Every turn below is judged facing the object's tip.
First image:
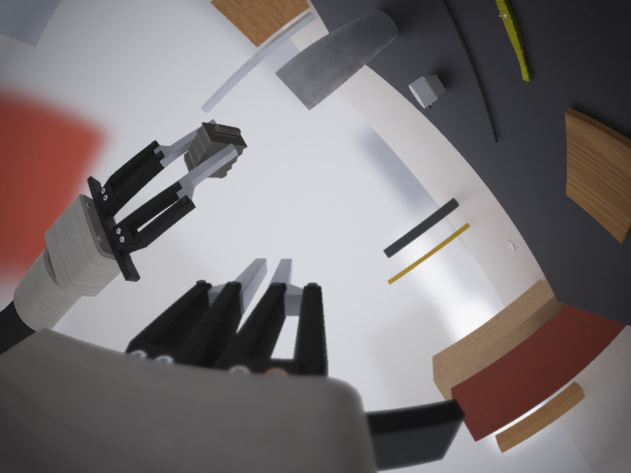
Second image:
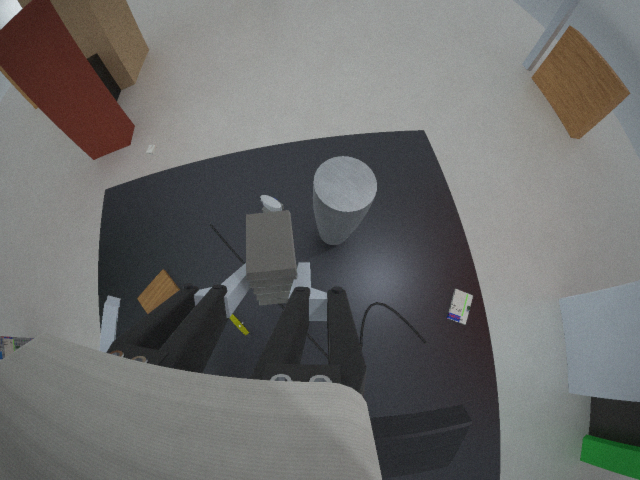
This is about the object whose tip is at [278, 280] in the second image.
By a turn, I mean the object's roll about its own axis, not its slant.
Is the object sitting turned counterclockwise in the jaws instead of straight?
No
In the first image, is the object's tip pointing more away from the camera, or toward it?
Toward
